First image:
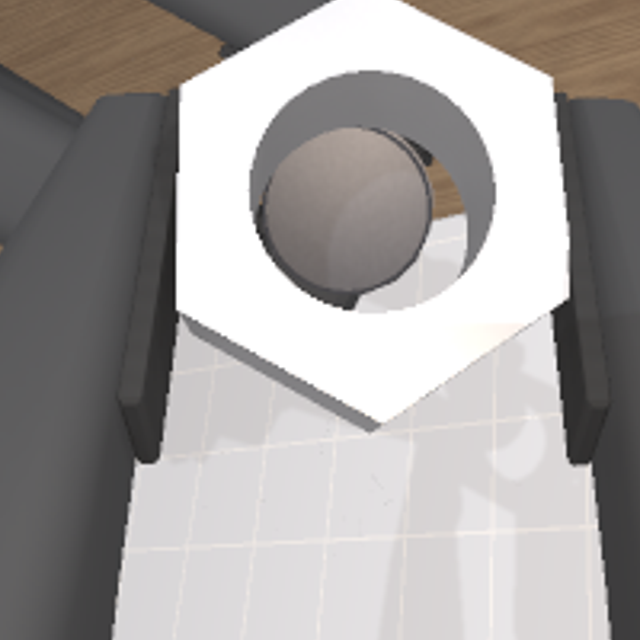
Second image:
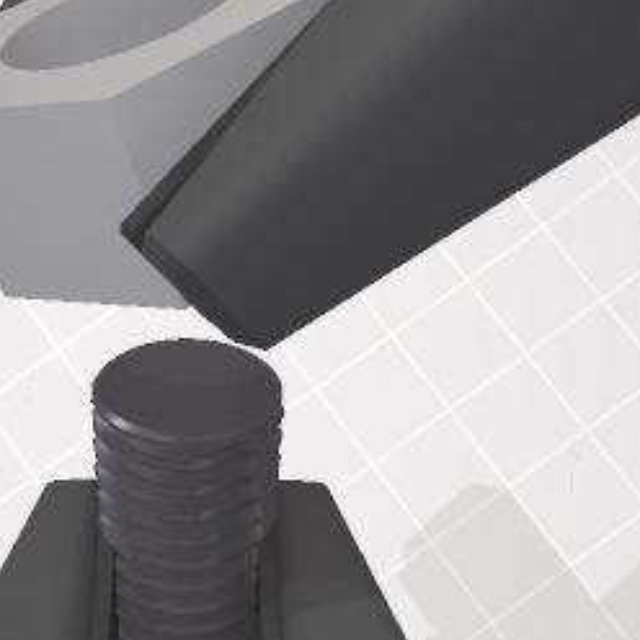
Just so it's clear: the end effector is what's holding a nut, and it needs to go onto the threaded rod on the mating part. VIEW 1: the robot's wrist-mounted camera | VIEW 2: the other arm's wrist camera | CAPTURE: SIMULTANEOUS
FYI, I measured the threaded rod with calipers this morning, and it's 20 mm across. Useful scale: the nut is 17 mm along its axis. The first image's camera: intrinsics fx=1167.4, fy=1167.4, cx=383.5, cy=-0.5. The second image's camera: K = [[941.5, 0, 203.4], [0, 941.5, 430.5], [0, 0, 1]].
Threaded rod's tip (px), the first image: [346, 208]
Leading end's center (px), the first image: [362, 229]
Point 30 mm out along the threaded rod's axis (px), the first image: [340, 239]
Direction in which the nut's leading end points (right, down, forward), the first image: [-0.07, 0.39, 0.92]
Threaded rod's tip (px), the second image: [187, 382]
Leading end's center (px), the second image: [183, 200]
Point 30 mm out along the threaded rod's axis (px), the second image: [189, 72]
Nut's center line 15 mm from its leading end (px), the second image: [128, 36]
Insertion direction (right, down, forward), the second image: [-0.02, 0.82, 0.57]
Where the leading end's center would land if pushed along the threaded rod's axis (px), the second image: [183, 373]
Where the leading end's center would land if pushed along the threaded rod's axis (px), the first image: [362, 212]
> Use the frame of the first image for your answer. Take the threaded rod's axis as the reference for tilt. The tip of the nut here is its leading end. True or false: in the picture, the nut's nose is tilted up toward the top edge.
False
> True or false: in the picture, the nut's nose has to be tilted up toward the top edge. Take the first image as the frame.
True
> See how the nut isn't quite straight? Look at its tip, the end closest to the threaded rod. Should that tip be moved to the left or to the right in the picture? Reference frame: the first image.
Right
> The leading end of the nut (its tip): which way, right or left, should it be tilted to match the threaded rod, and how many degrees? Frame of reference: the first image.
Right, 3°
